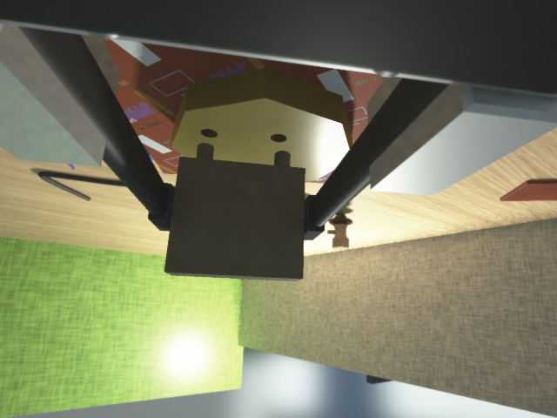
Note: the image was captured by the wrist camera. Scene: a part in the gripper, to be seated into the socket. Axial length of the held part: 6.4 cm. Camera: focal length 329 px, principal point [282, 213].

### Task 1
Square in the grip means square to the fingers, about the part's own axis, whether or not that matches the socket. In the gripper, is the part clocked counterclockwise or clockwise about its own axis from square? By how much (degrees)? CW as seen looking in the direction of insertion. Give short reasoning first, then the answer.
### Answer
Across its leading end, its midline runs from [197, 145] to [290, 154]
Square in the fingers, that would run from [197, 145] to [290, 154]
So it's rolled about 0°
Final answer: 0°

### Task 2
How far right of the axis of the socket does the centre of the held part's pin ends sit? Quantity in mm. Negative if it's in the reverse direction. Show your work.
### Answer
Leading end at [244, 150], socket at [244, 135]
Gap along the axis ≈ 15.7 mm
Pushed straight in, it lands at [246, 122]
Its miss has a component of 1.7 px right
Scale that way ≈ 1.85 px/mm
Offset = 1.7 / 1.85 = 0.9 mm
Final answer: 0.9

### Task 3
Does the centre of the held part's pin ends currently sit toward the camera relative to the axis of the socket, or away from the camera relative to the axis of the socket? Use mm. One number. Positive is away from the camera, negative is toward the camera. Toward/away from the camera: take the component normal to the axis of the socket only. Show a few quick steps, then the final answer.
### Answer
Leading end at [244, 150], socket at [244, 135]
Gap along the axis ≈ 15.7 mm
Pushed straight in, it lands at [246, 122]
Its miss has a component of 13.1 px toward the camera
Scale that way ≈ 0.94 px/mm
Offset = 13.1 / 0.94 = 13.9 mm
Final answer: -13.9

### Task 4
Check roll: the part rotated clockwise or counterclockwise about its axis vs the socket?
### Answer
Clockwise

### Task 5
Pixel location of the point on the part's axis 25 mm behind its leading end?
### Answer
[241, 196]

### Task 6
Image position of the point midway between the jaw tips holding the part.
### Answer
[239, 219]

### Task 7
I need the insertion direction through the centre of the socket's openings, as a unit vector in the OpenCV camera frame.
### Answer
[0.04, -0.96, 0.28]

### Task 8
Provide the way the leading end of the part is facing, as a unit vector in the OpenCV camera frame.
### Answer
[0.04, -0.96, 0.28]

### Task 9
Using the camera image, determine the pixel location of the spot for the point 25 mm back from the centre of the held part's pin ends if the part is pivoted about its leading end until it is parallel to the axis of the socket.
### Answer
[241, 196]
